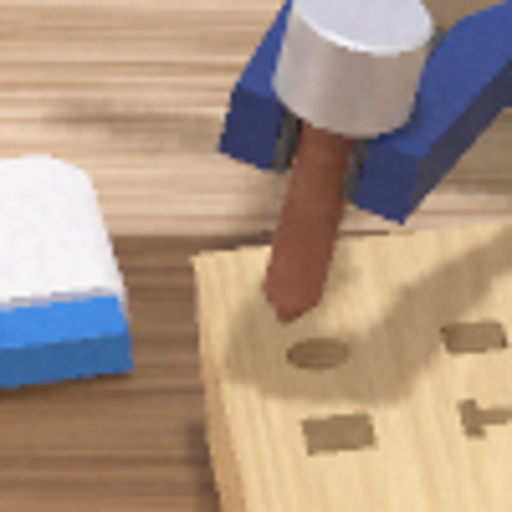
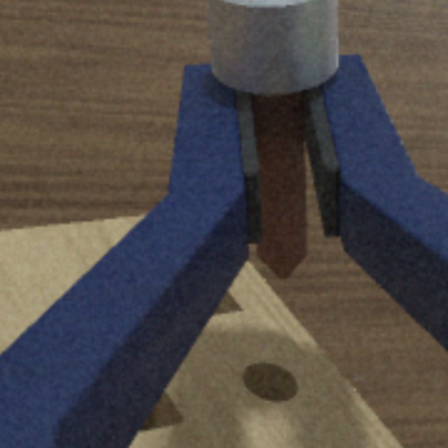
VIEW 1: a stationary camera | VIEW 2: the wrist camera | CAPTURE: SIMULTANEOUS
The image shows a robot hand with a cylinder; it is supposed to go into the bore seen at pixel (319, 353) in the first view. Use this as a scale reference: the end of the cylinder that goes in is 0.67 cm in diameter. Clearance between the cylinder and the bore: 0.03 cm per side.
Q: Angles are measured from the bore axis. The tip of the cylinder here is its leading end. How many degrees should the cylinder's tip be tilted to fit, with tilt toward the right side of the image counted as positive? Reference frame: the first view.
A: 15°

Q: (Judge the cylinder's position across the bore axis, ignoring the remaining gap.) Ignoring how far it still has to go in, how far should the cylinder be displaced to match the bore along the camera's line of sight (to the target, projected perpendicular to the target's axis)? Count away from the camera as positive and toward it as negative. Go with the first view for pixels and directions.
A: +8.9 mm

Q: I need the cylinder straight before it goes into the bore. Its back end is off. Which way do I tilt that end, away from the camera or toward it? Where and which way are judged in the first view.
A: Away from the camera.

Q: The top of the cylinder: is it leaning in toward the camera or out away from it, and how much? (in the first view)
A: In toward the camera, 6 degrees

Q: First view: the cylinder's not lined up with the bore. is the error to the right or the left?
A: to the left

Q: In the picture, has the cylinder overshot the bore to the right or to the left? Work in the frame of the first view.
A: It has overshot to the left.

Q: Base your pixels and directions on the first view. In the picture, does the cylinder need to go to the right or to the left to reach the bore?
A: It needs to go to the right.
